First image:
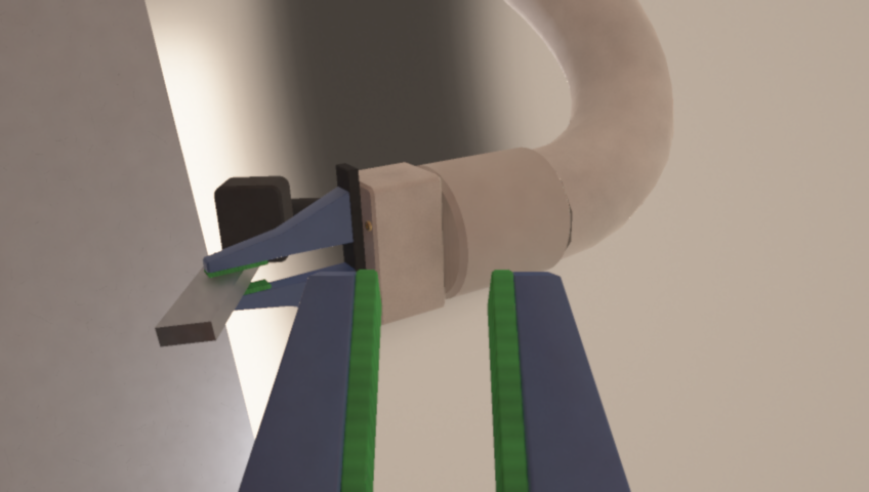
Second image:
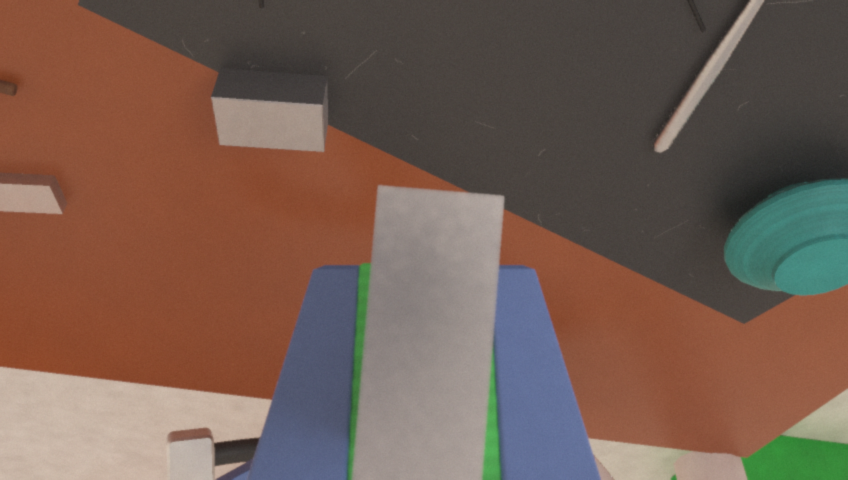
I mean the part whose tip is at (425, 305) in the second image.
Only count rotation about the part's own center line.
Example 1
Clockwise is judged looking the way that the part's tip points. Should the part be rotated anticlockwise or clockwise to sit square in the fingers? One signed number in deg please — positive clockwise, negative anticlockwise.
-4.8

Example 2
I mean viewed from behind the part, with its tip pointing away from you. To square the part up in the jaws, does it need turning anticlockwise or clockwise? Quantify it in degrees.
4.8° anticlockwise

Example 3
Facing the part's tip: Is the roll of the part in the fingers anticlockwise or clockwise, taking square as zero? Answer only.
anticlockwise

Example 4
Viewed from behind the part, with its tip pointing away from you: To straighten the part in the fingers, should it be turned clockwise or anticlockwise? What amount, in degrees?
4.8° anticlockwise
